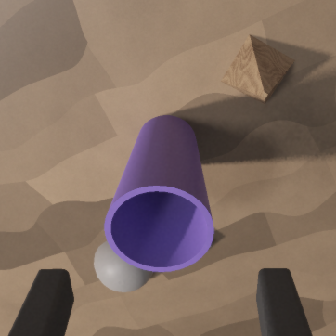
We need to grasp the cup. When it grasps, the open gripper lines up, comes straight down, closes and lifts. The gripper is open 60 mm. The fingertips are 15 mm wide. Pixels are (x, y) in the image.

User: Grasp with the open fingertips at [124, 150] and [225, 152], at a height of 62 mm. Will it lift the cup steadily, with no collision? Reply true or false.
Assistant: false
